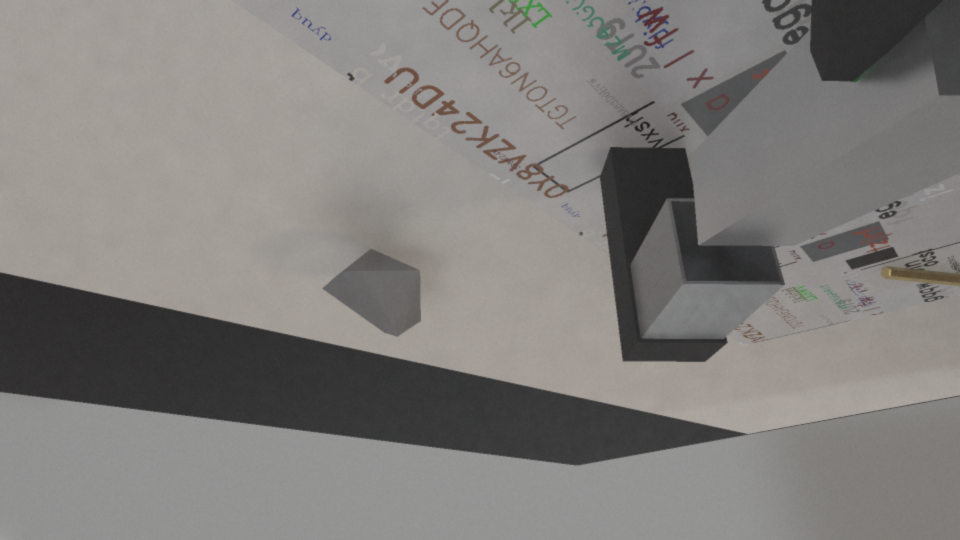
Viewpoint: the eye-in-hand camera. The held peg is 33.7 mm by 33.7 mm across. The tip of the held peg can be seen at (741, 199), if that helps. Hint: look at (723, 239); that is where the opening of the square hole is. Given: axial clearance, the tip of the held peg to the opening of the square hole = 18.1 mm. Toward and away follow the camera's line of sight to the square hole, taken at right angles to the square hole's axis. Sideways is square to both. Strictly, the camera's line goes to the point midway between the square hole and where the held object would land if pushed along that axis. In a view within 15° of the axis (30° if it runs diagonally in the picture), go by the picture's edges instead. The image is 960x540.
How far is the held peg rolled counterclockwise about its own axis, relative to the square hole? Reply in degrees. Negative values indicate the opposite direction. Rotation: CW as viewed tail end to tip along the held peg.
0.3
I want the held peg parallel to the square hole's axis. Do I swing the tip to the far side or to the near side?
near side
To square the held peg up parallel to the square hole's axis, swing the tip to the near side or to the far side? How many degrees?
12.0° to the near side
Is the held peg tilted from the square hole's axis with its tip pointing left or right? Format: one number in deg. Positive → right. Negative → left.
-10.2
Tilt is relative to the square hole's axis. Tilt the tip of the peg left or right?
Right
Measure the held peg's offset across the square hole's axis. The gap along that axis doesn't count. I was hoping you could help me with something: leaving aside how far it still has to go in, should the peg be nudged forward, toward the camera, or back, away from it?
forward
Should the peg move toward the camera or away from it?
toward
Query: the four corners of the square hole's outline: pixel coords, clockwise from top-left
(670, 201), (758, 202), (780, 281), (686, 280)
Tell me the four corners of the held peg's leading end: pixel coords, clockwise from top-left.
(690, 154), (783, 155), (794, 245), (698, 245)
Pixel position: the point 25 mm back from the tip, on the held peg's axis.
(779, 173)
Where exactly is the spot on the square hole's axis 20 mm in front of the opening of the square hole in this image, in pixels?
(747, 210)
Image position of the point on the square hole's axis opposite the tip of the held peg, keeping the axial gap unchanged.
(744, 213)
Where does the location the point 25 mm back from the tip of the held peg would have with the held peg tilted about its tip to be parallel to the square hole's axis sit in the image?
(776, 153)
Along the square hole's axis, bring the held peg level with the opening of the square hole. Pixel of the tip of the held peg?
(721, 226)
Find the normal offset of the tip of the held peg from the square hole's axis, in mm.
5.9
